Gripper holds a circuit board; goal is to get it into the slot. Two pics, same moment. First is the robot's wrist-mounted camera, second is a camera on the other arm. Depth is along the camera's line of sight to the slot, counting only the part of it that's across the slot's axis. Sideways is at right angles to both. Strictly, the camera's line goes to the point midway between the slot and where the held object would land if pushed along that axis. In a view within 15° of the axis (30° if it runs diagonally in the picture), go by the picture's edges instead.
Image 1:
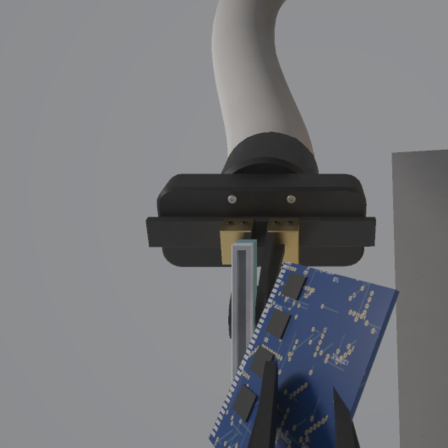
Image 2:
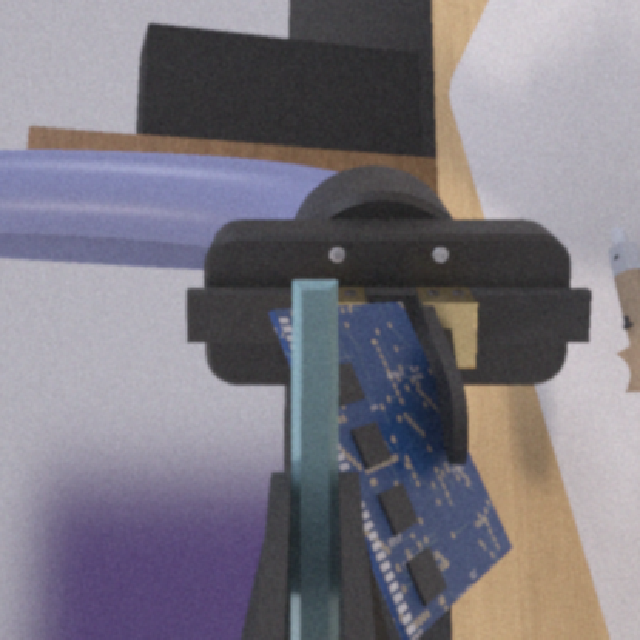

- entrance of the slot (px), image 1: x=241, y=340
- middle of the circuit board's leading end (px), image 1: x=249, y=346
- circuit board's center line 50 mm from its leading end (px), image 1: x=315, y=391
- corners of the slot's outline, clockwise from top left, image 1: x=237, y=250, x=245, y=250, x=245, y=431, x=236, y=431
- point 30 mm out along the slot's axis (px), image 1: x=229, y=367
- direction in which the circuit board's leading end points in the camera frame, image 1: [-0.50, 0.01, 0.87]
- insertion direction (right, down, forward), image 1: [-0.03, 0.01, 1.00]
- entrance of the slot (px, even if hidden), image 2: x=315, y=477
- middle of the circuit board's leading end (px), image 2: x=335, y=468
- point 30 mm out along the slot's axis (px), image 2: x=315, y=447
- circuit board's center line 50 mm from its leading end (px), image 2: x=426, y=431
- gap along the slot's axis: 7.5 mm
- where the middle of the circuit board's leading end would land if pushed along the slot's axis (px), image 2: x=336, y=477
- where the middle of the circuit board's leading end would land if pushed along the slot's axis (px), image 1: x=251, y=340

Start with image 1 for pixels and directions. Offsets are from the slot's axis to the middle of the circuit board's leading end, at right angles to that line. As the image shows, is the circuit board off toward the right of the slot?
Yes

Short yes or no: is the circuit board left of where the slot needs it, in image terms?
No

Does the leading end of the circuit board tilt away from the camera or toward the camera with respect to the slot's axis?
away

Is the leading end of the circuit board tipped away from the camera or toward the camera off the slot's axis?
away

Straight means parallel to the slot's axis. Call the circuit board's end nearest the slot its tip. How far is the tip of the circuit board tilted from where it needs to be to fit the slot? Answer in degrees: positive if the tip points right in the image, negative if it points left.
-26°

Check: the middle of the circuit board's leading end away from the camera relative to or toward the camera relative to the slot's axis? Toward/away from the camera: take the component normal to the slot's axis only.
toward

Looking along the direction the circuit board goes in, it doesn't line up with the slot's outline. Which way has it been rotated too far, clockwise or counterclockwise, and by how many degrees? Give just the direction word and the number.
clockwise 26

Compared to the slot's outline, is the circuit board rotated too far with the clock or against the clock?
with

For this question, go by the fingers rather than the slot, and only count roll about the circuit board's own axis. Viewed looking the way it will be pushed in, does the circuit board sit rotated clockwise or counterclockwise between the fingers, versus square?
clockwise
